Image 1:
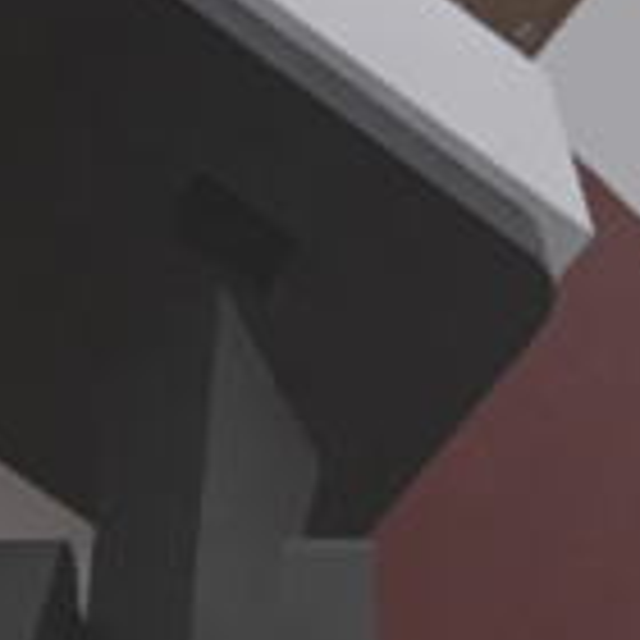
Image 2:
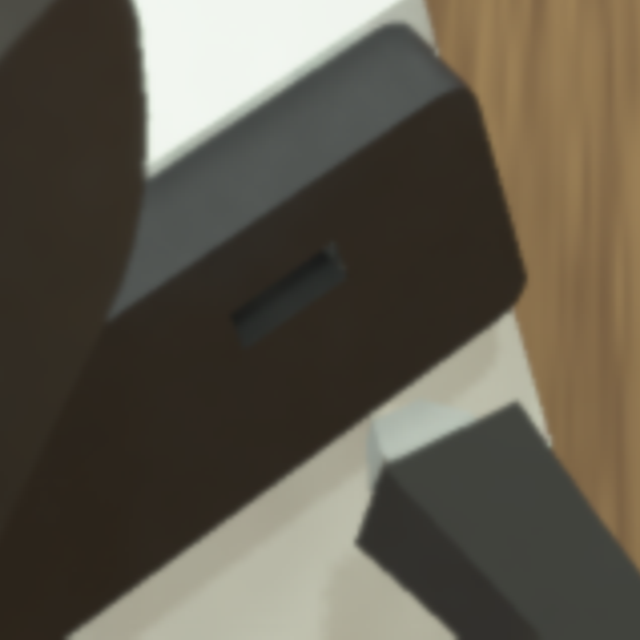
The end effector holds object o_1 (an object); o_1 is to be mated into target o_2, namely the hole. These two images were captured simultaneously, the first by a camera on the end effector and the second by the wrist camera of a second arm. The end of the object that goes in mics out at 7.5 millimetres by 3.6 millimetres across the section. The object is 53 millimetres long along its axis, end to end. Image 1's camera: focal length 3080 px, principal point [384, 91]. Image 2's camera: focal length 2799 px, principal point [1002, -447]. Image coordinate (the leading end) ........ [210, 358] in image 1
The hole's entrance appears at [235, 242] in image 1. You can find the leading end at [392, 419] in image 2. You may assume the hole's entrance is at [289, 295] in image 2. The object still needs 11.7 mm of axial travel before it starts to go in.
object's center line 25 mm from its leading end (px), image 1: [189, 605]
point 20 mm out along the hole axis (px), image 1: [231, 375]
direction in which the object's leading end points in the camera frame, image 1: [-0.01, -0.38, 0.92]
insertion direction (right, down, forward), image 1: [-0.03, -0.30, 0.95]
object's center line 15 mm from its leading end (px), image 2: [526, 572]
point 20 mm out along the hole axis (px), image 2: [447, 486]
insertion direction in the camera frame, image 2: [-0.67, -0.49, 0.56]
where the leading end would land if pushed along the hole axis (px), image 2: [303, 311]
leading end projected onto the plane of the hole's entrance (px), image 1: [214, 282]
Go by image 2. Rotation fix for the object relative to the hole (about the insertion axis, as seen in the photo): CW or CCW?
CCW
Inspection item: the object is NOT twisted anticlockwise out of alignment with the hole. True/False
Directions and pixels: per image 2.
True
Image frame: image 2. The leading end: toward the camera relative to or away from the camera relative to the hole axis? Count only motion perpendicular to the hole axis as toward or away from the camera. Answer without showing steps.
away
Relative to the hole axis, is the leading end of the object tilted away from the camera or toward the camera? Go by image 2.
toward
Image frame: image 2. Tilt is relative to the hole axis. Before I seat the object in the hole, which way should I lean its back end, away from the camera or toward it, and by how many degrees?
Toward the camera, by 5.2 degrees.
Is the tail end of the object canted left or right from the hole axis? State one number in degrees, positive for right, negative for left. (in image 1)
-1.0
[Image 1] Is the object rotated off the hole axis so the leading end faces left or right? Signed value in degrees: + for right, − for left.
1.0
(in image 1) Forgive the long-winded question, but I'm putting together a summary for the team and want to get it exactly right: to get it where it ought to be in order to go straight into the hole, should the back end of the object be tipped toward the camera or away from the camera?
Toward
